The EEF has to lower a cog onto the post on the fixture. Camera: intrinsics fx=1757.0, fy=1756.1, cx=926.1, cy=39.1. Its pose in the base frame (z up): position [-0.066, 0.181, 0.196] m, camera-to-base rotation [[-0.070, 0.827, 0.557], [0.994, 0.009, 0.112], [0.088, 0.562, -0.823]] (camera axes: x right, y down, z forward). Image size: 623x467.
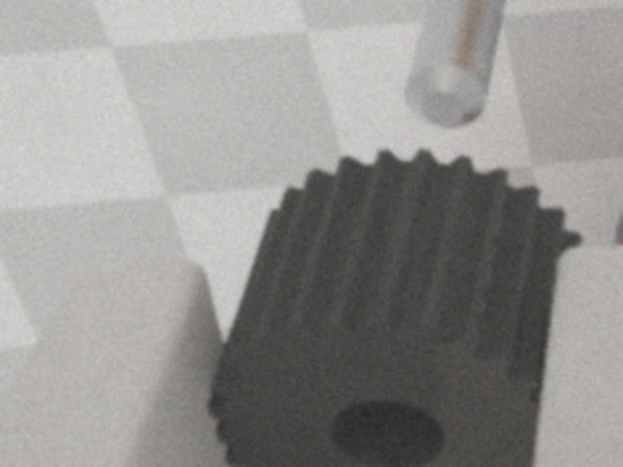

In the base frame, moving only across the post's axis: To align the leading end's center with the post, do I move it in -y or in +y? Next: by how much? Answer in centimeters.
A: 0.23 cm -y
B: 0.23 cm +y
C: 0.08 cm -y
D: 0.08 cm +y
A
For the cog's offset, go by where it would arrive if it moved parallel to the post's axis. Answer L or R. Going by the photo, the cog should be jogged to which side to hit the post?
L
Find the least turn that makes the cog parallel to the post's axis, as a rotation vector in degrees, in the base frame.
[-2, -6, 0]
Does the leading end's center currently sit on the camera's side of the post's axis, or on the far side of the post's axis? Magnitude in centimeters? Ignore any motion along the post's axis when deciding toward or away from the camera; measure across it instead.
0.32 cm to the camera's side
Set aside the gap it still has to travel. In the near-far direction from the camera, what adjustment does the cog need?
Move it farther from the camera.
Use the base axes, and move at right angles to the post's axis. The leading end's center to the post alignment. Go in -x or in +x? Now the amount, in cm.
0.27 cm +x
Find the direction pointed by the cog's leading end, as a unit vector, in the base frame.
[-0.11, 0.04, -0.99]
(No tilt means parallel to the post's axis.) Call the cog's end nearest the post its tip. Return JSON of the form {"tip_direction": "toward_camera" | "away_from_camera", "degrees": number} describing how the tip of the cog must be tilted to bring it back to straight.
{"tip_direction": "away_from_camera", "degrees": 7}
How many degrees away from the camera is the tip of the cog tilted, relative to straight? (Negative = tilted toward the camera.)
-7°
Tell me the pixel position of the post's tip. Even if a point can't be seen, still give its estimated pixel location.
[442, 108]
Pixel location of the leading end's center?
[428, 262]
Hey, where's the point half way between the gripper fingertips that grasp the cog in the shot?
[403, 380]
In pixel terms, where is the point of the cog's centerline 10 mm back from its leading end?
[403, 370]
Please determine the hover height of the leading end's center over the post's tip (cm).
2.26
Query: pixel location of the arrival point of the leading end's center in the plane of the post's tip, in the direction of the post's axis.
[468, 82]
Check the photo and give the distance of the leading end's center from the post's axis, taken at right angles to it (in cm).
0.36
